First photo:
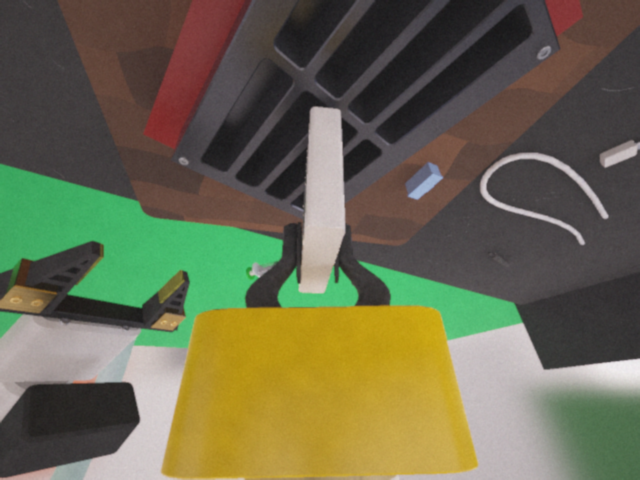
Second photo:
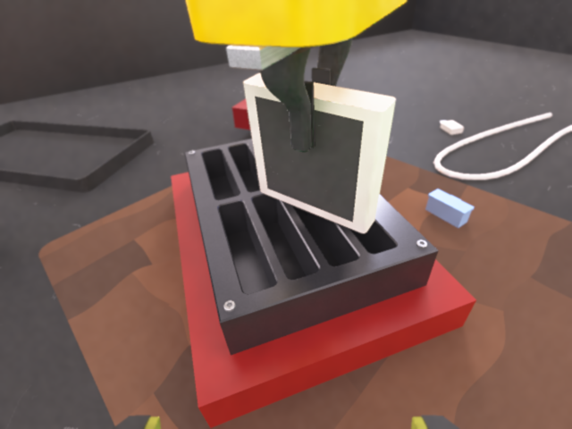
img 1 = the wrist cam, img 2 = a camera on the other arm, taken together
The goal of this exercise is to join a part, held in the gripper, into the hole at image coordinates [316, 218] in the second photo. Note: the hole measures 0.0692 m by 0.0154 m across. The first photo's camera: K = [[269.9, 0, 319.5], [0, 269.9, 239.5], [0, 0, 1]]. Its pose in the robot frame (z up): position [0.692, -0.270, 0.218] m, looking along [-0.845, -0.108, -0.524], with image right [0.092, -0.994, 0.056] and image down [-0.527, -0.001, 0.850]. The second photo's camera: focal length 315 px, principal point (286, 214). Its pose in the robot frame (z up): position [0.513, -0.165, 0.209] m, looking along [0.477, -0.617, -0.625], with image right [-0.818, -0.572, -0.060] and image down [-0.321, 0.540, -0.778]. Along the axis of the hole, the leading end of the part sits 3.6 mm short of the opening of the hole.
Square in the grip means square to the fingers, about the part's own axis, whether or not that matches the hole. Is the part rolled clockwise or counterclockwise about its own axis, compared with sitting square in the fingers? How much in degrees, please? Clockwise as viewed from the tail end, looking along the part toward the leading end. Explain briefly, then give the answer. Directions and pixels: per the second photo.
Across its leading end, its midline runs from (266, 185) to (370, 226)
Square in the fingers, that would run from (263, 188) to (373, 222)
So it's rolled about 6° clockwise
So: 6° clockwise
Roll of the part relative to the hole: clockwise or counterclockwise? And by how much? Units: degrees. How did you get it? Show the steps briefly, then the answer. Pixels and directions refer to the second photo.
Across its leading end, its midline runs from (266, 185) to (370, 226)
Matched to the hole, that would run from (292, 171) to (341, 246)
So it's rolled about 35° counterclockwise
So: 35° counterclockwise
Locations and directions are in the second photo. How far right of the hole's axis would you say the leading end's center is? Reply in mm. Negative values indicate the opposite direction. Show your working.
Leading end at (313, 203), hole at (316, 218)
Gap along the axis ≈ 3.6 mm
Pushed straight in, it lands at (314, 208)
Its miss has a component of 2.4 px left
Scale that way ≈ 1.8 px/mm
Offset = 2.4 / 1.8 = 1.3 mm
So: -1.3
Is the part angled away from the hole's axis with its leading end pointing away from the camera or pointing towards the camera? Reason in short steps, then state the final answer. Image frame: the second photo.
If it were straight, the part would be seen about 53° from end-on
It's seen about 49° from end-on
Its tail end leans 53 - 49 = 4° towards the camera, so its leading end points away from the camera
So: away
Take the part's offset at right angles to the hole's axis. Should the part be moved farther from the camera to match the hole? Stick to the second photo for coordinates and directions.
No
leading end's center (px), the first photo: (319, 163)
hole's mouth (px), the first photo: (306, 165)
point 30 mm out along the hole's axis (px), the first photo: (308, 205)
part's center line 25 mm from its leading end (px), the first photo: (318, 198)
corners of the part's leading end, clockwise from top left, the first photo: (311, 106), (341, 109), (324, 201), (304, 199)
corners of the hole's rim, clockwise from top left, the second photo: (282, 189), (305, 183), (361, 257), (331, 267)
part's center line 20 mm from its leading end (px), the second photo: (313, 174)
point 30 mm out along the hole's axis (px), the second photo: (316, 171)
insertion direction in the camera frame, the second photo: [0.06, 0.78, 0.63]
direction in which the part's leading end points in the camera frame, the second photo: [0.07, 0.73, 0.68]
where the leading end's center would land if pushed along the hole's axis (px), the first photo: (318, 158)
